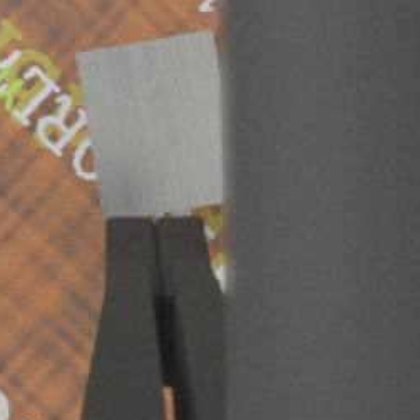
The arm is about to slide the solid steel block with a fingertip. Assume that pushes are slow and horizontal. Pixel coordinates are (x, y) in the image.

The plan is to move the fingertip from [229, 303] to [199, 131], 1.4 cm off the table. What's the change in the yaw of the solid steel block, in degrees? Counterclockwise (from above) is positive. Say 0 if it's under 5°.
17
